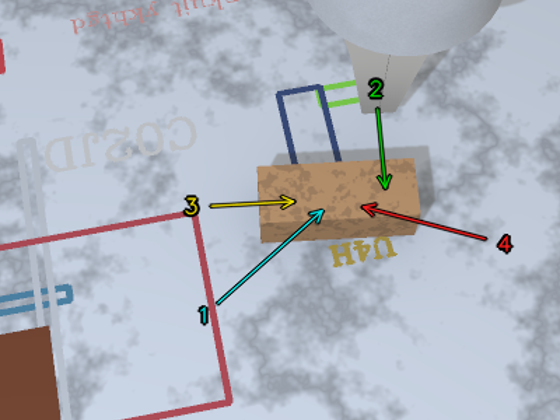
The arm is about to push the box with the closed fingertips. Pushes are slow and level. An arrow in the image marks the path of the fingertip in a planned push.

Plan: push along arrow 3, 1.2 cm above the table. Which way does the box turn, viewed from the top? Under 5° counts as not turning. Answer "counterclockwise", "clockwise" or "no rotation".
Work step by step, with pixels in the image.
The push goes from (211, 206) to (293, 201).
In the image, it goes mostly right.
The center of mass is at (336, 201).
The push's line passes through the center of mass.
Pushing right, through the center of mass, slides it with almost no turn.
Answer: no rotation
